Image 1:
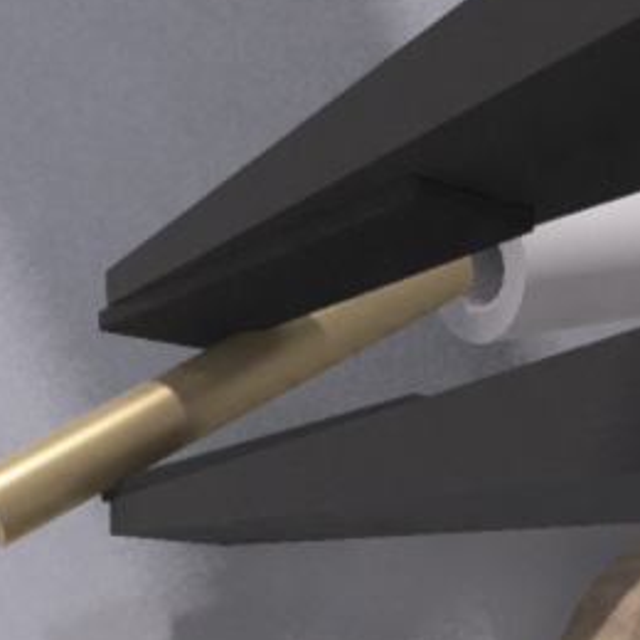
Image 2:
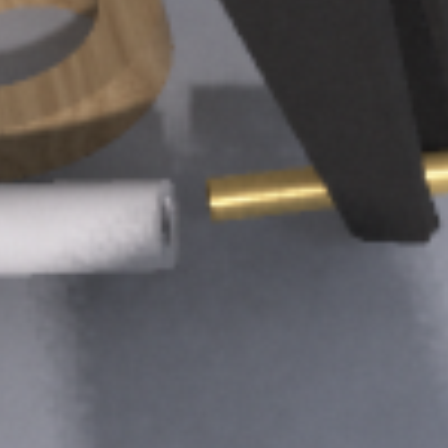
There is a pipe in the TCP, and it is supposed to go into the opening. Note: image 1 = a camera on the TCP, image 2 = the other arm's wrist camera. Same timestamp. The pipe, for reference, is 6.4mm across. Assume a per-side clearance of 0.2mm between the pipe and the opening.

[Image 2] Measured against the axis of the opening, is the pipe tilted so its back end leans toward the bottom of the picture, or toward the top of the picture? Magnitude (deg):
up, 5°
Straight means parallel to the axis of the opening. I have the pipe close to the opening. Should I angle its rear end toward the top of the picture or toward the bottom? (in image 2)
Bottom
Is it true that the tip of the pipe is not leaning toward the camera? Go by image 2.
No
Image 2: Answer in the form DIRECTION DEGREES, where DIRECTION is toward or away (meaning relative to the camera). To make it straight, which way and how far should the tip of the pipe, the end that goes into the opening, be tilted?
away 18
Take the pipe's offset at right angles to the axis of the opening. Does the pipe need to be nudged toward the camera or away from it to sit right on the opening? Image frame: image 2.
Away from it
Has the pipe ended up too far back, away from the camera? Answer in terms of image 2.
No
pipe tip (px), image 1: (449, 260)
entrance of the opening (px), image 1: (476, 270)
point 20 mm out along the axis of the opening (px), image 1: (304, 293)
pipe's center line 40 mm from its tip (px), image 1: (80, 461)
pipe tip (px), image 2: (209, 200)
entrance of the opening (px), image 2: (168, 223)
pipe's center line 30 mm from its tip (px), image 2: (411, 176)
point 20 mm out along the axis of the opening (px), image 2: (303, 218)
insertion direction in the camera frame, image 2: [-1.00, 0.03, 0.05]
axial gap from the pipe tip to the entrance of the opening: 7 mm
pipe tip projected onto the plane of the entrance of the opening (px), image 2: (161, 202)
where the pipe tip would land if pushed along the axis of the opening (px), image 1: (508, 253)
